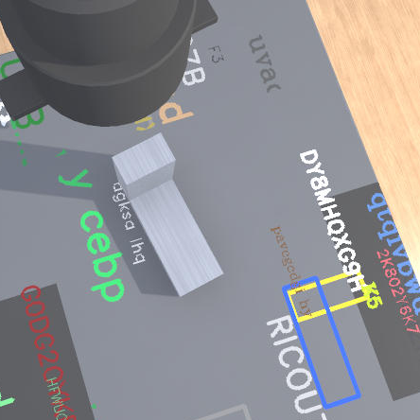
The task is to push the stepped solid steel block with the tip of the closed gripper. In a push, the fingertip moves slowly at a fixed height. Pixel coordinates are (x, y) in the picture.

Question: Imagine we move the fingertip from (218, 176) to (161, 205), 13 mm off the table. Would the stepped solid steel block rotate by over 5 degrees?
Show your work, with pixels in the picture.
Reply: In the picture, it goes mostly left.
The center of mass is at (159, 204).
The push's line passes through the center of mass.
Pushing left, through the center of mass, slides it with almost no turn.
Answer: No.
